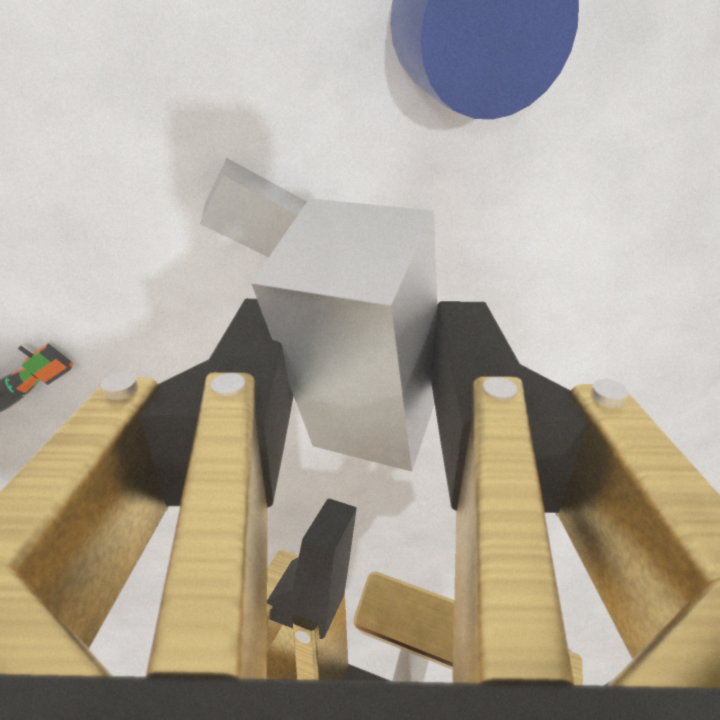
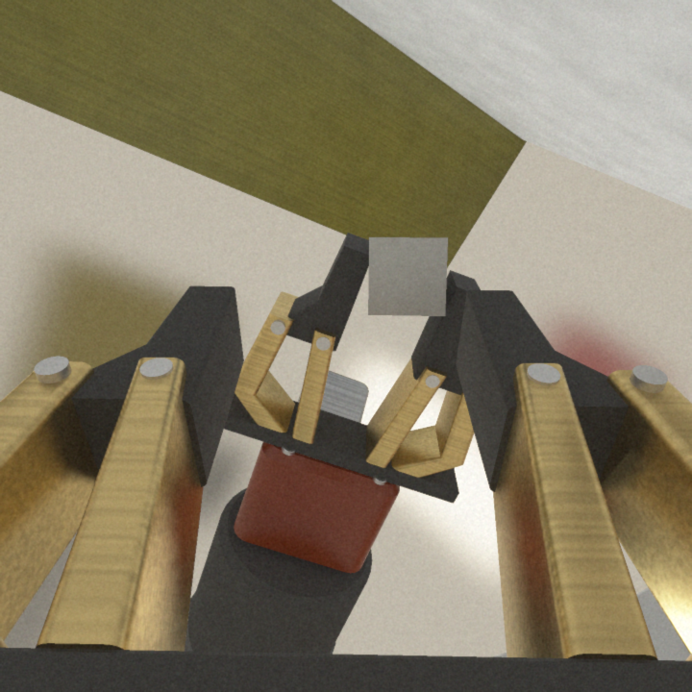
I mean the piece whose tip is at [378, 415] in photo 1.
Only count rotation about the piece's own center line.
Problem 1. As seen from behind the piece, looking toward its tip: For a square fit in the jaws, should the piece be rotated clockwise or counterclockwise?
Counterclockwise
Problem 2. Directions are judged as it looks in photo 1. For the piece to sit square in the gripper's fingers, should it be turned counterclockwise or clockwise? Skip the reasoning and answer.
Counterclockwise
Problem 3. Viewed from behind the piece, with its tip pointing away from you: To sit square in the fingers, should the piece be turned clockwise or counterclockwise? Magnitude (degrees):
Counterclockwise, 19°
